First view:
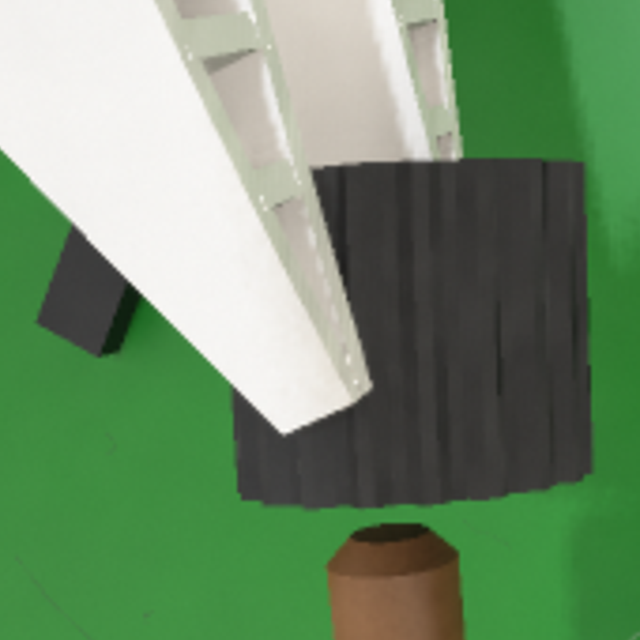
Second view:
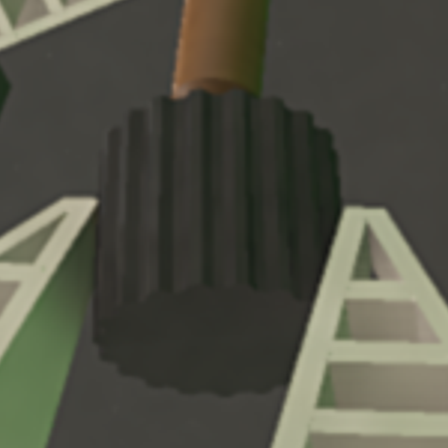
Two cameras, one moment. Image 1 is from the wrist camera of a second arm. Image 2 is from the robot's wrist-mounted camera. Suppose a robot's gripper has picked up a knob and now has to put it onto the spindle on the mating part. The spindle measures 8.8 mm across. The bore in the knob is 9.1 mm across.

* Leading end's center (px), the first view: [415, 480]
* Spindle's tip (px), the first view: [390, 532]
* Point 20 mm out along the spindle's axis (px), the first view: [368, 223]
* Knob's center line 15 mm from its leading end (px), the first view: [405, 246]
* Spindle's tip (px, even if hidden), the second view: [214, 119]
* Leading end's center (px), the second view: [219, 159]
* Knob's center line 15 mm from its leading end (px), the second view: [221, 297]
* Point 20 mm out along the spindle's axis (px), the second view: [198, 305]
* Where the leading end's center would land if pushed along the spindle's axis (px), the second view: [221, 130]
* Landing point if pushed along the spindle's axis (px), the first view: [419, 531]
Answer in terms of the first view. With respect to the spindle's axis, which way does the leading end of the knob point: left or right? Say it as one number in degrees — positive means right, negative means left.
-1
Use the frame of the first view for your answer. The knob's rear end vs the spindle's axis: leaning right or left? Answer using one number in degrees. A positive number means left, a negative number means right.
-1
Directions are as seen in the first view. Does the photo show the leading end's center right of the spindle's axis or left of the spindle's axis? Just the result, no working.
Right
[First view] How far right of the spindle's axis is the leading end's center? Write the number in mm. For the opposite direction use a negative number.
1.9
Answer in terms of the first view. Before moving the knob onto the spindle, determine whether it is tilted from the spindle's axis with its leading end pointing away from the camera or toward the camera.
Toward
